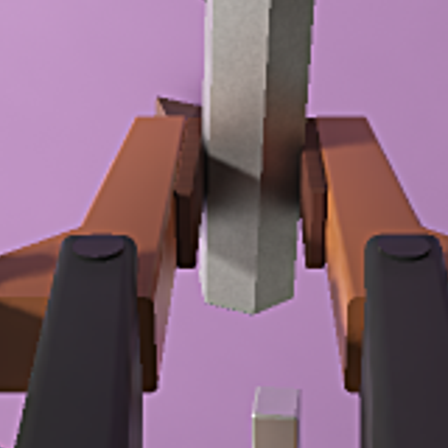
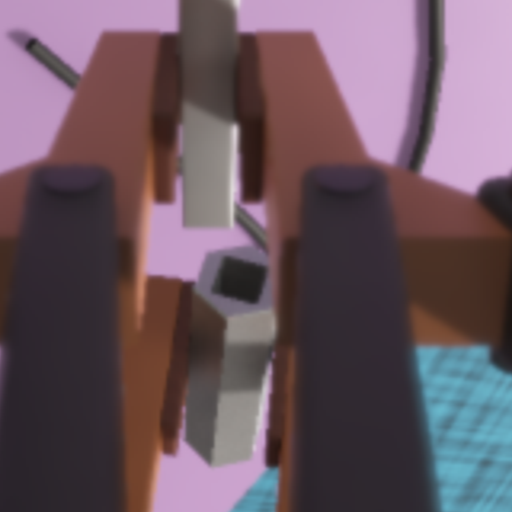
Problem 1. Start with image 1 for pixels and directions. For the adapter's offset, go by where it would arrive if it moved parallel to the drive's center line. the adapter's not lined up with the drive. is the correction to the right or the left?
to the right
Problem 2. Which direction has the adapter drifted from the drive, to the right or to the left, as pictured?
It has drifted to the left.
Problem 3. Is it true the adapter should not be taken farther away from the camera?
Yes
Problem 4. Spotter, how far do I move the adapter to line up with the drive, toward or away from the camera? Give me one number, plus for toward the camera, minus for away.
+3.1 mm
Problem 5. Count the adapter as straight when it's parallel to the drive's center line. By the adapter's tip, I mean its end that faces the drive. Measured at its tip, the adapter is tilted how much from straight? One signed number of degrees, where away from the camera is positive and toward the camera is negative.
-3°
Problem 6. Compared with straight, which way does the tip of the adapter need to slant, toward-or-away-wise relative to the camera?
Away from the camera
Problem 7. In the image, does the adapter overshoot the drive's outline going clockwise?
No.
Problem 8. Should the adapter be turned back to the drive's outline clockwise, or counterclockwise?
clockwise
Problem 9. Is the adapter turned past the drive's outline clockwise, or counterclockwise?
counterclockwise
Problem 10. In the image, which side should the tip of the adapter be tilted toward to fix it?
Right
